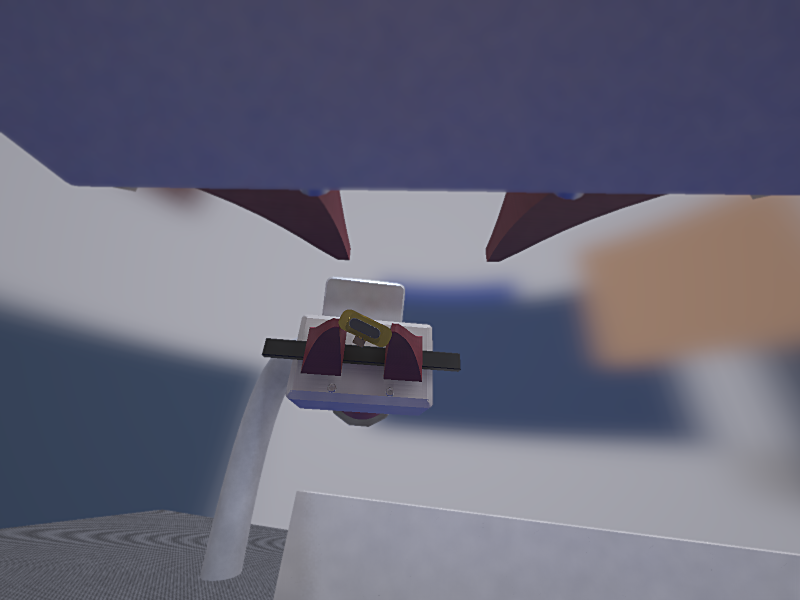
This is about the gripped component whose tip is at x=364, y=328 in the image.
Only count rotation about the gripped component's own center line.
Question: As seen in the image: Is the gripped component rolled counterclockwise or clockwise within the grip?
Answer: clockwise

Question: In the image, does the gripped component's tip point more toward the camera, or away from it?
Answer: toward

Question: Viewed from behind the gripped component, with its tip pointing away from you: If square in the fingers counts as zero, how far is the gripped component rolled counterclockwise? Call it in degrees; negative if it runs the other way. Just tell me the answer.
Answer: 21

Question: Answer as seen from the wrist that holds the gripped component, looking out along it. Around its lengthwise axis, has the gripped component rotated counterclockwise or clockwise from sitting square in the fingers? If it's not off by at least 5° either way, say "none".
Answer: counterclockwise
